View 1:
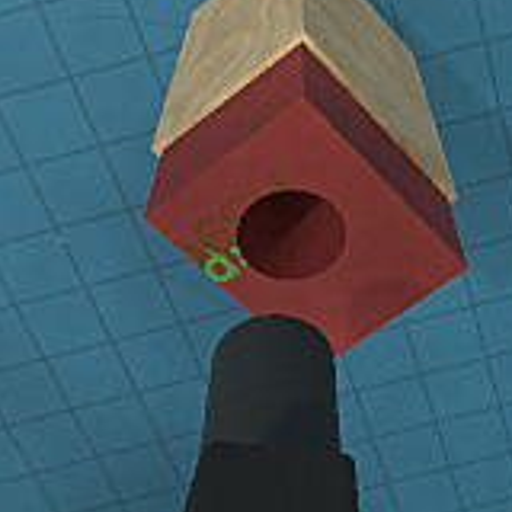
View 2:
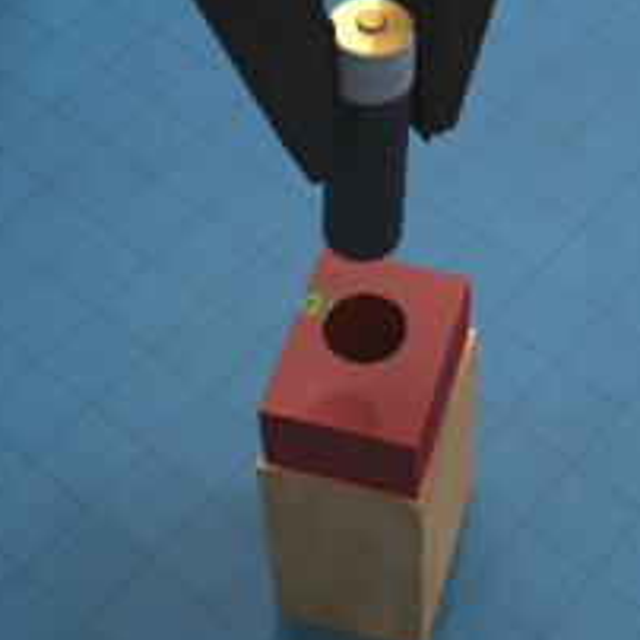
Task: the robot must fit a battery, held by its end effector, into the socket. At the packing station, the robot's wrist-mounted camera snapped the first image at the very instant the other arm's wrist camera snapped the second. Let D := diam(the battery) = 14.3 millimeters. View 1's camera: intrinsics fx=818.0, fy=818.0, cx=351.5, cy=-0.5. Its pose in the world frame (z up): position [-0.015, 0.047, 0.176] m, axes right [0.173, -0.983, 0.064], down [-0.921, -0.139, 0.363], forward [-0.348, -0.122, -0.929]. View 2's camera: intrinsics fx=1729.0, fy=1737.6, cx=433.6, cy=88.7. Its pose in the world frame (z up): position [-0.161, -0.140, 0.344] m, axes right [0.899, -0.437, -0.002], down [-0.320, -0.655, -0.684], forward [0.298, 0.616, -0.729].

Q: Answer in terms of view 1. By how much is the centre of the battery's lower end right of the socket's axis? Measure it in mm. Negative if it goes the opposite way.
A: -2
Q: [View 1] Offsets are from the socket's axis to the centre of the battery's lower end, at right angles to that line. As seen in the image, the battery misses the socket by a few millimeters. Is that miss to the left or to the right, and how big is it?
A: To the left, 2 mm
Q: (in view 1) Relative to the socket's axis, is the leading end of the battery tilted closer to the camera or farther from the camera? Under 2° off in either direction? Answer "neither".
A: farther
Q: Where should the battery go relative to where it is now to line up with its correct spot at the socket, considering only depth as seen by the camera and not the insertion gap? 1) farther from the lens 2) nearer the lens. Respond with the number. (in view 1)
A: 1
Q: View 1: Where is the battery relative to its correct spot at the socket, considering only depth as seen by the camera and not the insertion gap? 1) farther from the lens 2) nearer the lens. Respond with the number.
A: 2
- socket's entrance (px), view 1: (291, 236)
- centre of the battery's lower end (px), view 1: (273, 363)
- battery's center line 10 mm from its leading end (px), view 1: (271, 432)
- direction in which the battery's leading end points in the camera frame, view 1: [-0.07, -0.30, 0.95]
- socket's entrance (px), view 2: (365, 327)
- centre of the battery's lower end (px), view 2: (362, 232)
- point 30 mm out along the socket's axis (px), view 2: (359, 227)
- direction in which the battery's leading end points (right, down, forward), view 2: [-0.06, 0.71, 0.70]
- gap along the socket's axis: 25 mm
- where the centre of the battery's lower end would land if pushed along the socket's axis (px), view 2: (366, 317)
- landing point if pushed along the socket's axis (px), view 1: (277, 227)
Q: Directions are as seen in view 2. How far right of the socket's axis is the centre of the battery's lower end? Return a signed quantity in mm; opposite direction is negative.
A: 0
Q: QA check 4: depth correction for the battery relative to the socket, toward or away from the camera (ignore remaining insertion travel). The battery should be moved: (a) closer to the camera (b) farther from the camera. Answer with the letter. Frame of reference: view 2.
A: a
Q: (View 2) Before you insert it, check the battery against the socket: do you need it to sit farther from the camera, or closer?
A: Closer
